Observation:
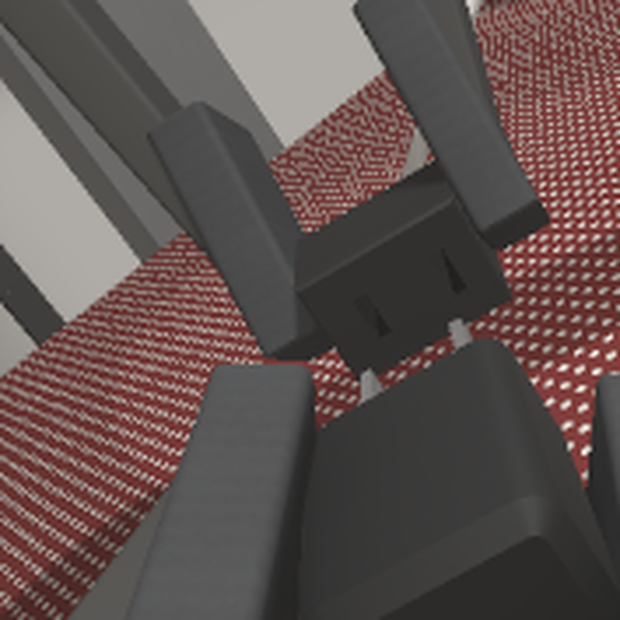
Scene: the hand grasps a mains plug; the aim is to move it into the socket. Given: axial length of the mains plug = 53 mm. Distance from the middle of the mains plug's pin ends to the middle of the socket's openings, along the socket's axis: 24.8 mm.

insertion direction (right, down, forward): [-0.12, -0.41, 0.90]
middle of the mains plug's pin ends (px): [422, 364]
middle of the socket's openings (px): [410, 294]
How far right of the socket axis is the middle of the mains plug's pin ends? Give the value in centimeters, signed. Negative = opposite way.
0.0
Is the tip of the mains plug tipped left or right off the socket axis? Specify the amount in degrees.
0 degrees
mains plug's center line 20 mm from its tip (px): [436, 445]
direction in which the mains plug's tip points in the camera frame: [-0.12, -0.41, 0.90]
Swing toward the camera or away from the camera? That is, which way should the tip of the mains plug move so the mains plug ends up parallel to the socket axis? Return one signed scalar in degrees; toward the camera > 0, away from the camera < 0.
0
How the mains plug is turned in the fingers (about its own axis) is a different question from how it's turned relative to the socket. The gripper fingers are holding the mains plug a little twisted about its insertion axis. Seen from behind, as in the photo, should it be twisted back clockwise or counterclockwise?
Clockwise
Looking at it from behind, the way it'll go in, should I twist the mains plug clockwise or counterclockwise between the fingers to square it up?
clockwise
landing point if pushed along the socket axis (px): [409, 289]
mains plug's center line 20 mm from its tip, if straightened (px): [436, 445]
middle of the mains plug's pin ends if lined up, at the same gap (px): [423, 371]
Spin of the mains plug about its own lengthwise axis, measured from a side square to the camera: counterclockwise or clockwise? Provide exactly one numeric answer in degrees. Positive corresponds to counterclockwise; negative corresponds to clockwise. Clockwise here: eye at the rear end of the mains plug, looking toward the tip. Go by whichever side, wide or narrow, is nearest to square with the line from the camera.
22
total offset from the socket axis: 0.1 cm
